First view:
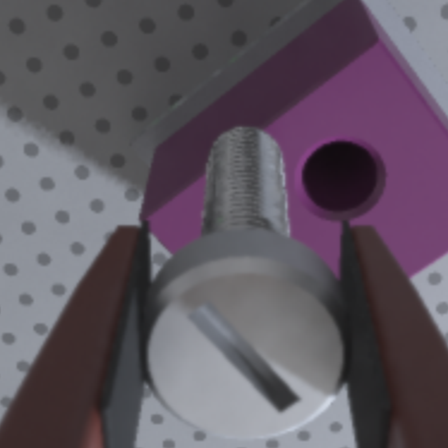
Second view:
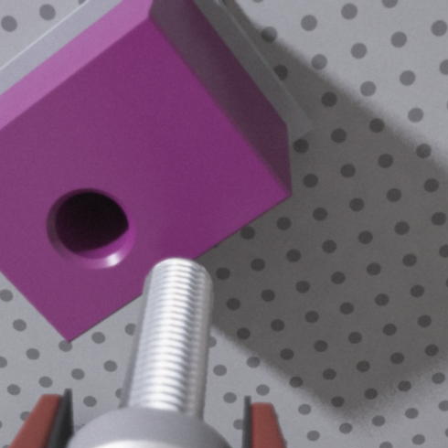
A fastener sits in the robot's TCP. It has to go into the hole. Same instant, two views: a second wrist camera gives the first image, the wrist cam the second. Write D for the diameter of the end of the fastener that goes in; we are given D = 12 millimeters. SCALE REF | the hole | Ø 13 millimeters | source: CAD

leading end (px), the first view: [245, 160]
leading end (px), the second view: [179, 287]
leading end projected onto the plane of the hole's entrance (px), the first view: [245, 143]

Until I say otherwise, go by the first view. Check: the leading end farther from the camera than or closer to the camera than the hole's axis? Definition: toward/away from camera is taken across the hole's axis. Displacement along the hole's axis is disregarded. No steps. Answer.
closer

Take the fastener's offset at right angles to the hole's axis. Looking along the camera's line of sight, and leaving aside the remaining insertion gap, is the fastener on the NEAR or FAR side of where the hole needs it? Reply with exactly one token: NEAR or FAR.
NEAR

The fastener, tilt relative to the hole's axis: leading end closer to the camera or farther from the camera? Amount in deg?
0°

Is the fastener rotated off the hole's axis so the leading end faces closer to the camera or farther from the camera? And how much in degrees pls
0°
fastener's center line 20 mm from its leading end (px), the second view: [170, 350]
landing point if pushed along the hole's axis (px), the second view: [182, 265]
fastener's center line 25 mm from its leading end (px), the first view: [245, 226]

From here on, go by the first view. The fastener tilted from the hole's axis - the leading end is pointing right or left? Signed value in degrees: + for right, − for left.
0
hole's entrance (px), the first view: [340, 179]
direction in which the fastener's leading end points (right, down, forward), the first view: [0.00, -0.47, 0.88]
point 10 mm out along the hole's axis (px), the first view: [345, 203]
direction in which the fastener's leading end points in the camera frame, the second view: [0.01, -0.46, 0.89]
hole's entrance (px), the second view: [90, 229]
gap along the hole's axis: 8 mm
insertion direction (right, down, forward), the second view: [0.01, -0.46, 0.89]
